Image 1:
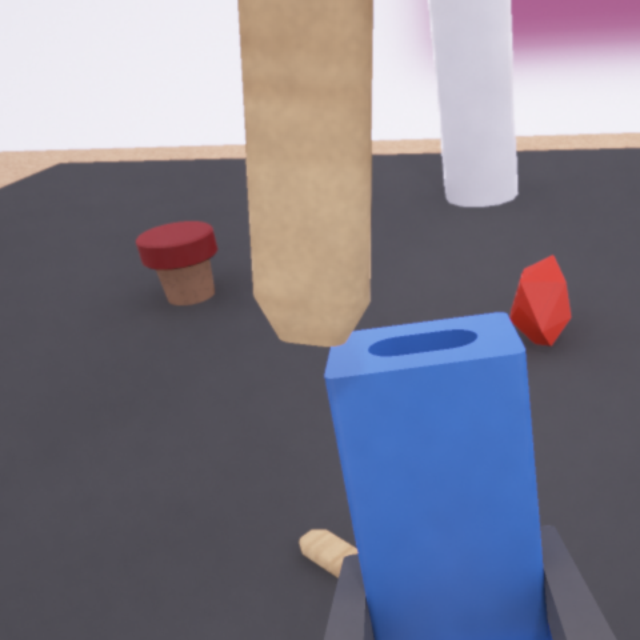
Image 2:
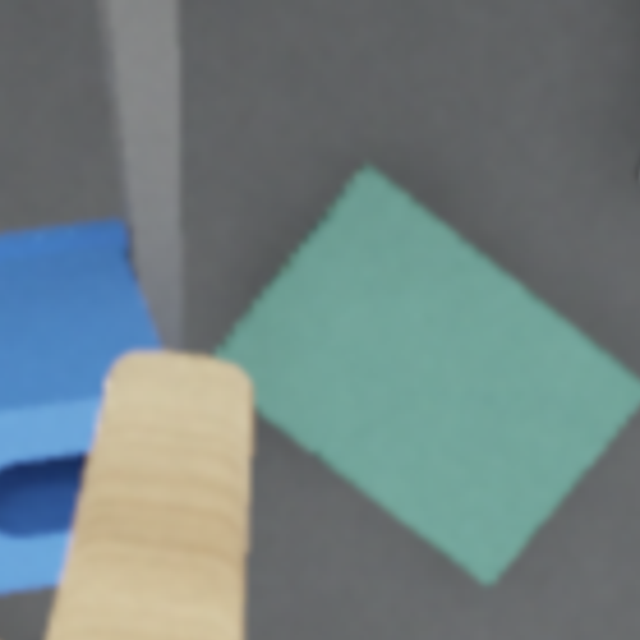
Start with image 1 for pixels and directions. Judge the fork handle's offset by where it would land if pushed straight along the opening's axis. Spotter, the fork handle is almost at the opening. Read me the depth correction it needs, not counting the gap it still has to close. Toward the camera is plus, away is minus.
-9.8 mm
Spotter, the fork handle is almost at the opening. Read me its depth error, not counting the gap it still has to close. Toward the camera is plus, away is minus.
+9.8 mm
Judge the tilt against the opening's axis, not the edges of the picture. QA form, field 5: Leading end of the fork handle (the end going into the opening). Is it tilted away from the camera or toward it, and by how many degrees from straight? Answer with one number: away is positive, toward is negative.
6°
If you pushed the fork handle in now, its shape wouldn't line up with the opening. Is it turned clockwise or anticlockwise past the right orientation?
It's turned clockwise past it.
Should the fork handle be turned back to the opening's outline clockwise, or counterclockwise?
counterclockwise
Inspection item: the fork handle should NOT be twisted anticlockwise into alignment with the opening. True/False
False
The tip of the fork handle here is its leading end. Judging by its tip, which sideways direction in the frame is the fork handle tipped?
Left
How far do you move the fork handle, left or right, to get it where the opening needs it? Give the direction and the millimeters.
10.7 mm right
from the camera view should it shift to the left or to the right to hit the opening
to the right
